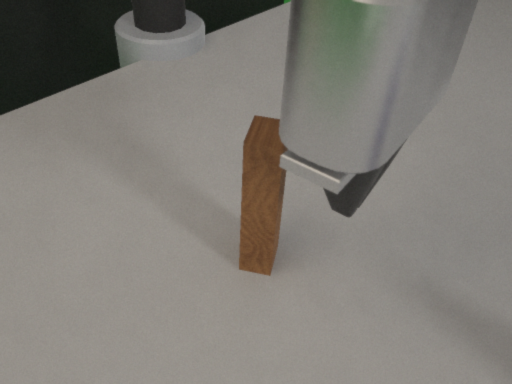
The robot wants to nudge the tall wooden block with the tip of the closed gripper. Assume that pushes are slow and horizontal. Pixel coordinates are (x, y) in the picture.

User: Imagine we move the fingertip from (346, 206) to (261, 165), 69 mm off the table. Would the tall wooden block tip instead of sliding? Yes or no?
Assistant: Yes

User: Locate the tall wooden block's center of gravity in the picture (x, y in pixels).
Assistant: (263, 201)
